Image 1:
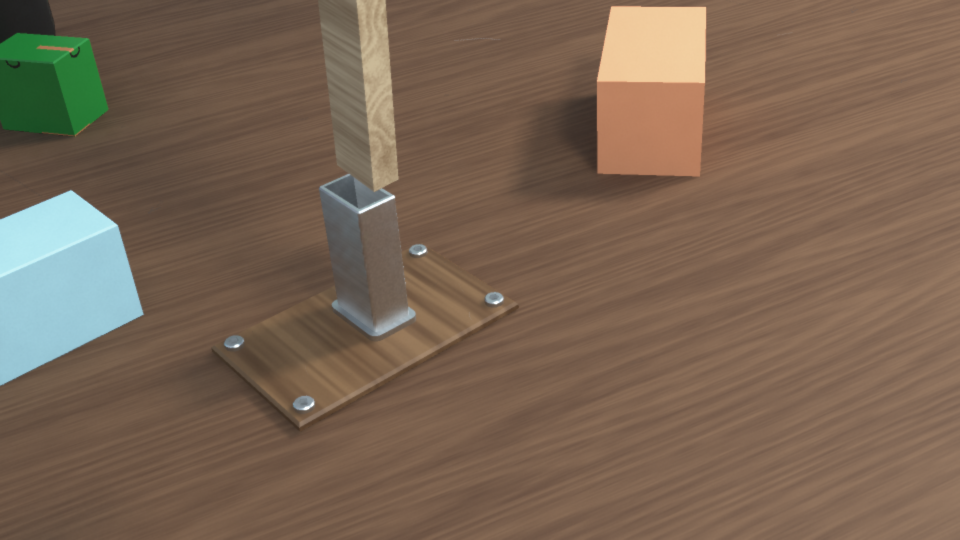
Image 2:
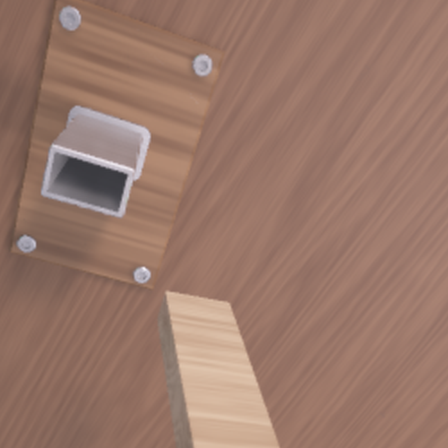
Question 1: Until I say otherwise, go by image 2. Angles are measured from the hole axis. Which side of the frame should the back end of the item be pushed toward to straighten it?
Left
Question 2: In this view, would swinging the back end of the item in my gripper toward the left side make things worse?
No
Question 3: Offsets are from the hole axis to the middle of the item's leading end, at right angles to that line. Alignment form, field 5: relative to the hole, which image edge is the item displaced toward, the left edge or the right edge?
Right edge
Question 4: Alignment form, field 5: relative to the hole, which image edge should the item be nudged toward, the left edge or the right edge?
Left edge
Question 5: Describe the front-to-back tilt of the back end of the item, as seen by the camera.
Leaning away from the camera
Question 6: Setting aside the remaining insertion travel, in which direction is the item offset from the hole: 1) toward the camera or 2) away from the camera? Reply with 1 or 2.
2
